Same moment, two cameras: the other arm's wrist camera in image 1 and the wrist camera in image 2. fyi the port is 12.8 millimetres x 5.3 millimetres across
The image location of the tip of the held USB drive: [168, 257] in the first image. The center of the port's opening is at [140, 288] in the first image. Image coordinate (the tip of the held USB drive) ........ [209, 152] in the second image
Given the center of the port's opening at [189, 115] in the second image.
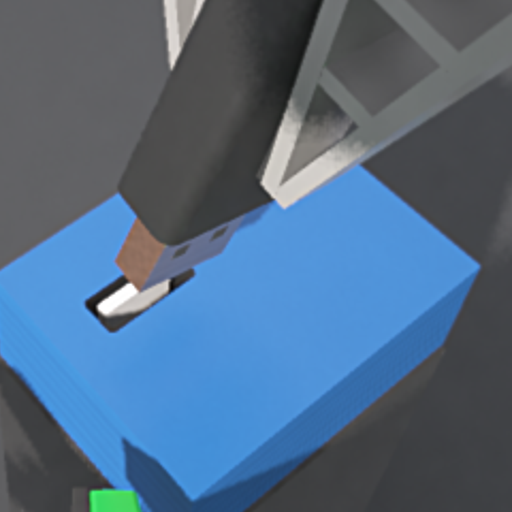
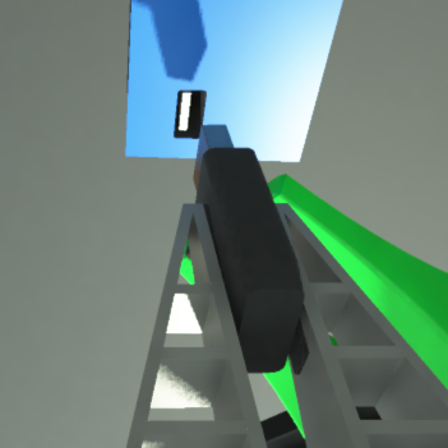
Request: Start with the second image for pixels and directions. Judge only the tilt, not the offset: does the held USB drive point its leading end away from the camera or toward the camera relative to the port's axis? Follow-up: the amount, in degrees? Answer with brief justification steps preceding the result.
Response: If it were straight, the held USB drive would be seen about 47° from end-on
It's seen about 36° from end-on
Its rear end leans 47 - 36 = 11° toward the camera, so its leading end points away from the camera
So: Away, 11 deg

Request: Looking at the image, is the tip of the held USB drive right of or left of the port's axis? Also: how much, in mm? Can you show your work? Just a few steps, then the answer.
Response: Leading end at [209, 152], port at [189, 115]
Gap along the axis ≈ 9.8 mm
Pushed straight in, it lands at [208, 113]
Its miss has a component of 18.4 px right
Scale that way ≈ 5.45 px/mm
Offset = 18.4 / 5.45 = 3.4 mm
So: Right, 3.4 mm

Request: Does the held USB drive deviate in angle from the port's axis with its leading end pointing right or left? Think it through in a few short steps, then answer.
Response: Leading end at [209, 152]
30 mm back along its center line: [243, 260]
If it were straight, that would be at [212, 289]
The difference has a component of 30.7 px right
At about 6.56 px/mm, that's 30.7 / 6.56 = 4.7 mm
Its rear end leans asin(4.7 / 30) = 9° that way, so its leading end points left
So: Left

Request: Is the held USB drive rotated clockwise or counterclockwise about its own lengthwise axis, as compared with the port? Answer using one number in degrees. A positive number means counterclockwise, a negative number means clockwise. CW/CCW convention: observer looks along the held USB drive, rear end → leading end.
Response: -3
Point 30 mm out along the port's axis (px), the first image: [155, 114]
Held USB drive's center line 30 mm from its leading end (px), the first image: [280, 60]
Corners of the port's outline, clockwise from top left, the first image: [81, 302], [167, 243], [198, 273], [111, 335]
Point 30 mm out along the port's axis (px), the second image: [190, 241]
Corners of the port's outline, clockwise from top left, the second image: [177, 89], [207, 90], [200, 139], [173, 138]
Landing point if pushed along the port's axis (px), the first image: [162, 306]
